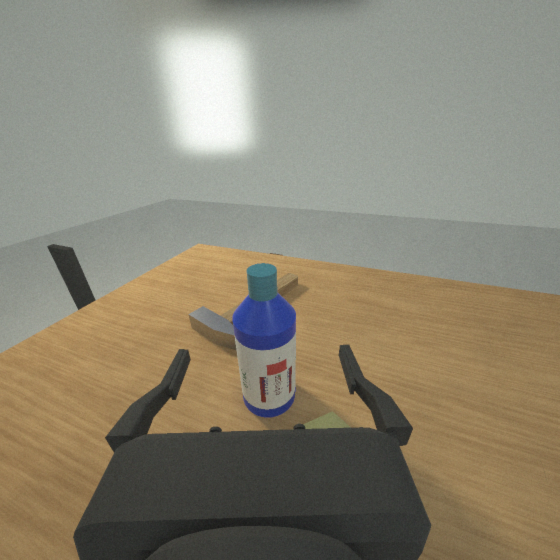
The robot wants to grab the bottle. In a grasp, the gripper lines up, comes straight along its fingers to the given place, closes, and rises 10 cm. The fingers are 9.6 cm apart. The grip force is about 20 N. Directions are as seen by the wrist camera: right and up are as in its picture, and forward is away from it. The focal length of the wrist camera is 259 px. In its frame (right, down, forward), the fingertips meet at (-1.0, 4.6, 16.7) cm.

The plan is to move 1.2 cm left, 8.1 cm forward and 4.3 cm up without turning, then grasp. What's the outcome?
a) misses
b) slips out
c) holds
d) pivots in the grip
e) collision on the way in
c

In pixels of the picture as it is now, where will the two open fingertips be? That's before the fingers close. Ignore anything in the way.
(206, 284) and (307, 281)

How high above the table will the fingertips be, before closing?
15.8 cm
